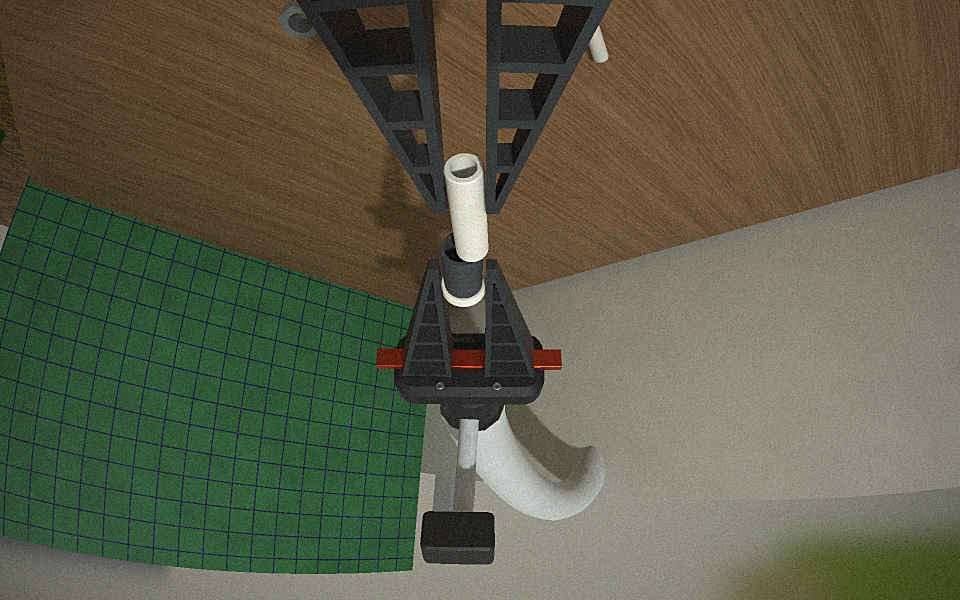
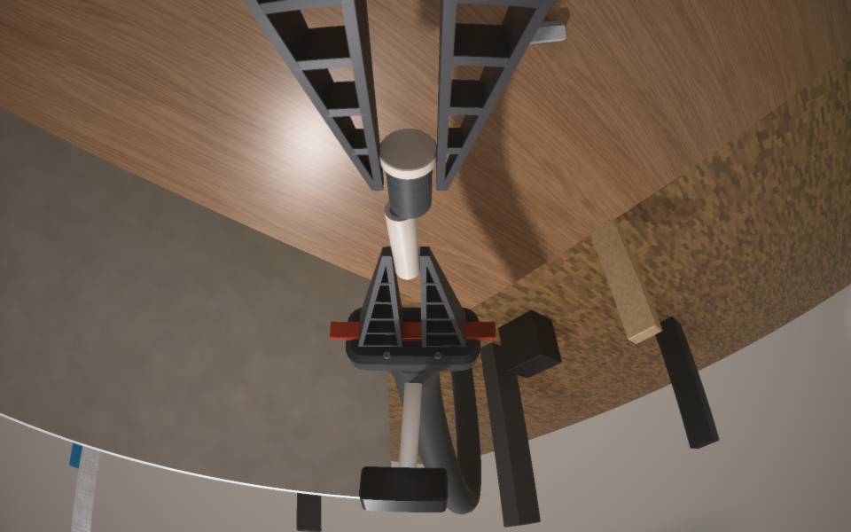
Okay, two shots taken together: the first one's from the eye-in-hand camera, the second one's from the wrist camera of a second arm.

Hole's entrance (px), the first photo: x=461, y=247
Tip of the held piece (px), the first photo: x=472, y=247
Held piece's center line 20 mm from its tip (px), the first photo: x=469, y=218
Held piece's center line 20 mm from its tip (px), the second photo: x=403, y=237
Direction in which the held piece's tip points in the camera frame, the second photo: [-0.03, -0.51, -0.86]
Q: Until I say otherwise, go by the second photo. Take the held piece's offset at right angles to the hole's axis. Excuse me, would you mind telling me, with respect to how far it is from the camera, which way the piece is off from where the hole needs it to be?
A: Too near the camera
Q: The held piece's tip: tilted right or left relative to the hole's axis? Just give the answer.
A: Left
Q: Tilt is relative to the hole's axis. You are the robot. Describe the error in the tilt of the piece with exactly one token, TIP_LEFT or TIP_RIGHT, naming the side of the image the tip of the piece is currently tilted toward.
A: TIP_LEFT
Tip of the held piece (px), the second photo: x=399, y=208
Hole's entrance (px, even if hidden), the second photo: x=410, y=201
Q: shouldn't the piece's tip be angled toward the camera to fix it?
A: yes
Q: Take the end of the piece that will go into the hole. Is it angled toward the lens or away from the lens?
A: Away from the lens
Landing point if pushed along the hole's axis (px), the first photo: x=472, y=251
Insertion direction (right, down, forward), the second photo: [0.00, -0.45, -0.89]
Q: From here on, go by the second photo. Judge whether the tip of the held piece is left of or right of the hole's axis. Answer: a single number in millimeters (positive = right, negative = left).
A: -4
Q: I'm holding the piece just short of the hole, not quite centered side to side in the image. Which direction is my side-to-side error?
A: Leftward.
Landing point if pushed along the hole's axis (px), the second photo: x=399, y=205
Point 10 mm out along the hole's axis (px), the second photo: x=411, y=214
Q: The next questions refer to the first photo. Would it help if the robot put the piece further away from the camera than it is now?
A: Yes
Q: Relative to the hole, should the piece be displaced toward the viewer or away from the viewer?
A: Away from the viewer
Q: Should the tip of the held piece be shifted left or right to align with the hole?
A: Left
